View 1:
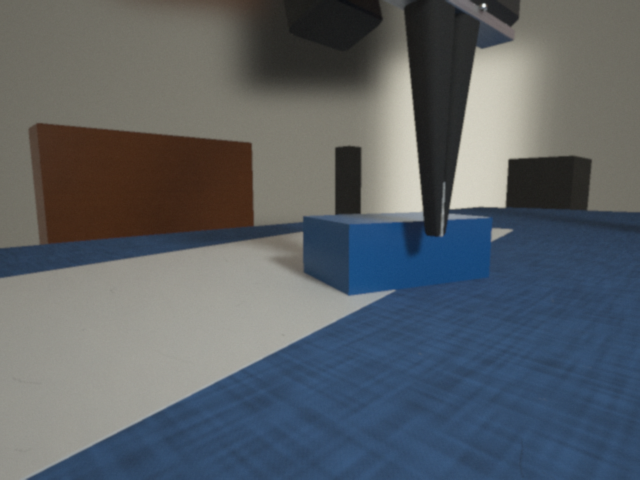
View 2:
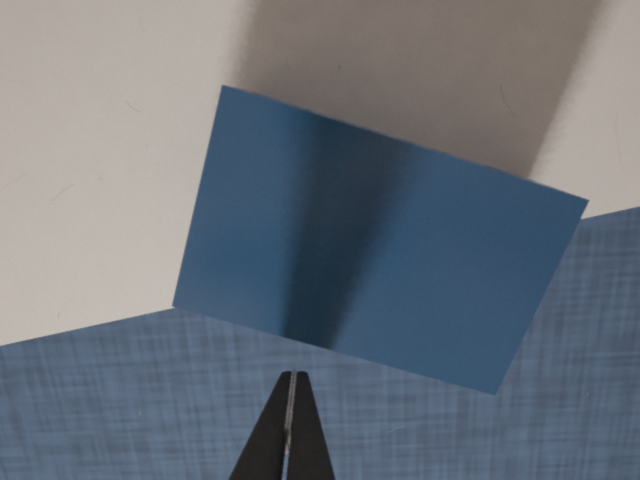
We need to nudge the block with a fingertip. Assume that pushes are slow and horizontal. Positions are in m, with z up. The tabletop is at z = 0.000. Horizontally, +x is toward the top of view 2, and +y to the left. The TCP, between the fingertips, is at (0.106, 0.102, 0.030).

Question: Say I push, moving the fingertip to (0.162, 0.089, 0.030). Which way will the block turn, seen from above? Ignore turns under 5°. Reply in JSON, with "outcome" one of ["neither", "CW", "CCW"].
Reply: {"outcome": "CW"}

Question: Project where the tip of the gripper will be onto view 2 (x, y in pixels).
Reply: (337, 198)

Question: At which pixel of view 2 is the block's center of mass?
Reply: (366, 236)

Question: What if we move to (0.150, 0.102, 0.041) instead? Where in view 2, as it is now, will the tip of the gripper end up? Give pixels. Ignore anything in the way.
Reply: (289, 256)
